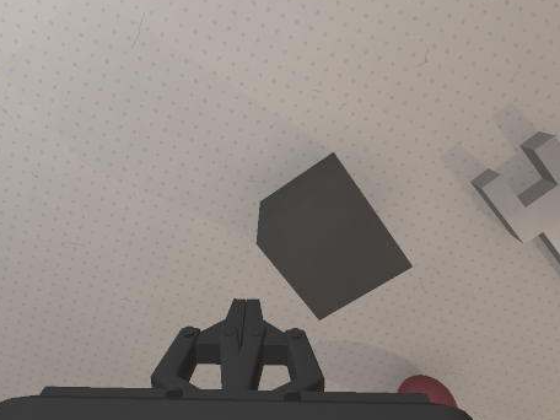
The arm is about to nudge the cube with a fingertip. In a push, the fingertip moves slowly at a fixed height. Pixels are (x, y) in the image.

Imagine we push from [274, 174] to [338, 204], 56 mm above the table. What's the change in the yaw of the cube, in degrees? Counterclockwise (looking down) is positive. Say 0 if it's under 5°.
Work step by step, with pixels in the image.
In the image, it goes mostly right.
The center of mass is at [326, 230]. Projected to the push's height, it's at [332, 248].
The push's line passes above the center of mass.
Pushing right, above the center of mass, turns it clockwise.
Answer: -25
